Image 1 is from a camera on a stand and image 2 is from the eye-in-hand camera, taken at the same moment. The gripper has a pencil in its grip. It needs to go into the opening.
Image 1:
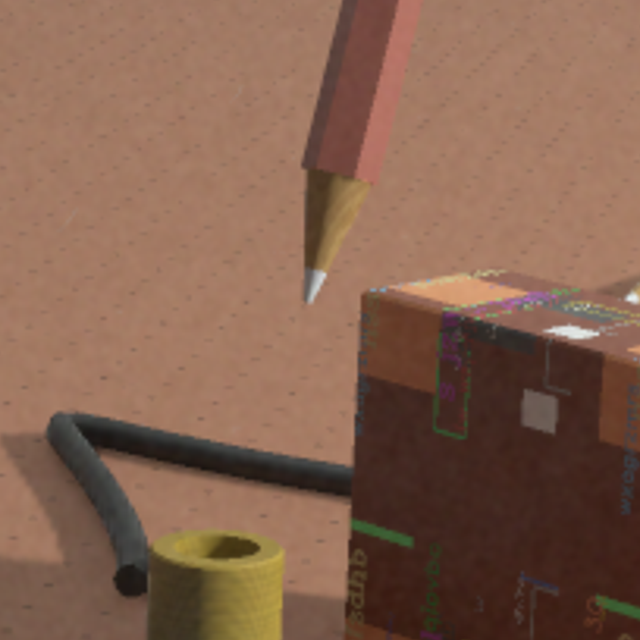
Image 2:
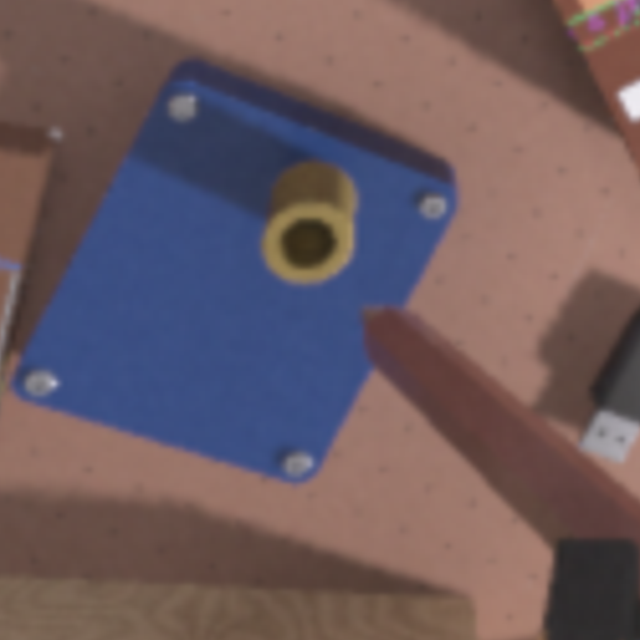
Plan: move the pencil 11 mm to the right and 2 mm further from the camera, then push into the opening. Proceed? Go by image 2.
No. That move goes the wrong way. Tilt the pencil's tail end 15 deg to the left and 13 deg further from the camera, pivoting on its leading end. Move the pencil 11 mm to the left and 2 mm further from the camera. Then slide it straight in.
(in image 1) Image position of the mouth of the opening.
(217, 547)
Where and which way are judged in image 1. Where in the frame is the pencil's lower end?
(307, 302)
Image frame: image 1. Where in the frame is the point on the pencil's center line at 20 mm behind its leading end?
(344, 155)
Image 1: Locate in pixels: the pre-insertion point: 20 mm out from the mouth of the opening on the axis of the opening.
(223, 399)
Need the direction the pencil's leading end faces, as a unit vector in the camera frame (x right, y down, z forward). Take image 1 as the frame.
[-0.22, 0.97, -0.12]
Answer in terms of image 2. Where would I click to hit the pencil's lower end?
(363, 309)
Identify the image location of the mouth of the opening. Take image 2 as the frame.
(307, 243)
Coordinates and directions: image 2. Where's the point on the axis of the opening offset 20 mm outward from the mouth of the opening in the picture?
(301, 289)
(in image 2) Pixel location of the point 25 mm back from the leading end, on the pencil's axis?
(404, 347)
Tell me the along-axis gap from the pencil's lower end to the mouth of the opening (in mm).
32 mm
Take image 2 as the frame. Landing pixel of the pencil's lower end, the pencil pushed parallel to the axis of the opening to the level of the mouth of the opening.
(365, 233)
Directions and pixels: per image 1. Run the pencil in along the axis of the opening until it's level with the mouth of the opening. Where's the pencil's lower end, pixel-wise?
(296, 539)
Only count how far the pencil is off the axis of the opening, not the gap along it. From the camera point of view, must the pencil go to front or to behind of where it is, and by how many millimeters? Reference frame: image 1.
To front, 5 mm
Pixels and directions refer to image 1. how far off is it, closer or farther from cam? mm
farther, 5 mm
